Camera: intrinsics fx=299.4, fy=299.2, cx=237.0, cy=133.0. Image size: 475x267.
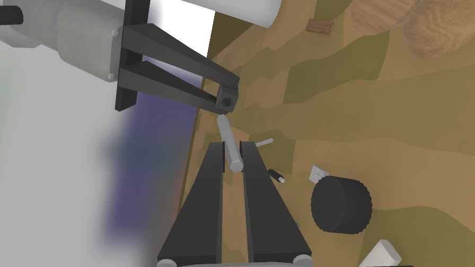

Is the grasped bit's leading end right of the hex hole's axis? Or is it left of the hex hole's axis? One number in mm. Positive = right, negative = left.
-3.4
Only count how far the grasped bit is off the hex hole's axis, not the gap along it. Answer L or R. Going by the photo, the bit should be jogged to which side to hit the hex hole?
R
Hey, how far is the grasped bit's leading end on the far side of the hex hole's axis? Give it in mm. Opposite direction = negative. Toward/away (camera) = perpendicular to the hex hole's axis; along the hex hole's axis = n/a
7.5
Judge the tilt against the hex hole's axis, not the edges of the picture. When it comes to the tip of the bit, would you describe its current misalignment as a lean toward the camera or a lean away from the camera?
Away
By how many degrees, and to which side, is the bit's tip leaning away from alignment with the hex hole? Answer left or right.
7 degrees, left
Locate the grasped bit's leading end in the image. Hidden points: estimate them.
[221, 118]
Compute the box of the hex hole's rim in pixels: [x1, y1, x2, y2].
[222, 97, 232, 106]
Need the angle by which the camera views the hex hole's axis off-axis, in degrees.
26
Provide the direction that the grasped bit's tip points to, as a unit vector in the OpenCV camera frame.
[-0.15, -0.36, 0.92]
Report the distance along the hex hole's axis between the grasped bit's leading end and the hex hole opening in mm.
10.8 mm
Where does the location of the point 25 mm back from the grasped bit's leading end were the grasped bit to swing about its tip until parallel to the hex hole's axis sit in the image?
[221, 138]
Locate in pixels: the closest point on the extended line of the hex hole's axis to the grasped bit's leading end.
[227, 109]
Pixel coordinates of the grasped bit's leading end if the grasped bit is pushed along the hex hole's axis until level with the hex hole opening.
[222, 111]
